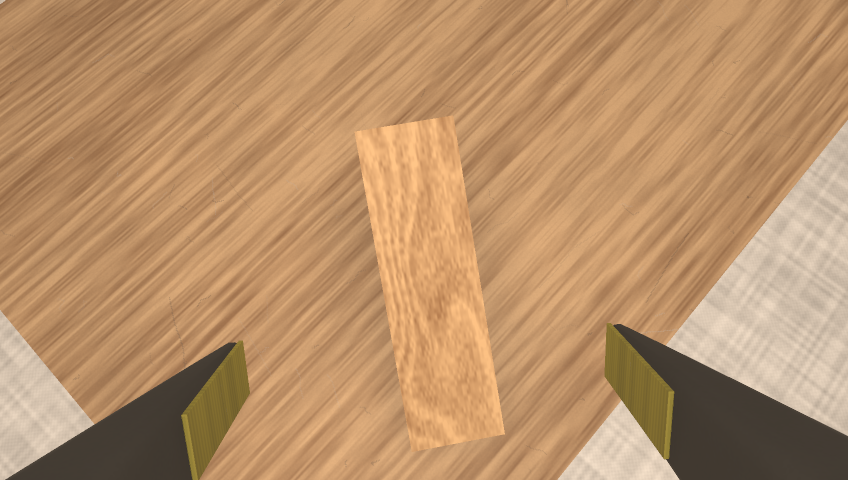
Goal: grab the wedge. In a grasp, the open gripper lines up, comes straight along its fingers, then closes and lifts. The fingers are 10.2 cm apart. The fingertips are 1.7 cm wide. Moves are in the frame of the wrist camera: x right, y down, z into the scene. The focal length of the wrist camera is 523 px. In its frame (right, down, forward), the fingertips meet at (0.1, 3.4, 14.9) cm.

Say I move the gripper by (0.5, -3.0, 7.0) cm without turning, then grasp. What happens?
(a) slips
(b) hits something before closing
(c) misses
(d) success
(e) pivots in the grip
d

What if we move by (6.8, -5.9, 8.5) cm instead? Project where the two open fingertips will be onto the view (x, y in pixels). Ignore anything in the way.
(464, 189) and (691, 179)

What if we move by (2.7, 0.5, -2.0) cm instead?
(328, 407) and (743, 387)
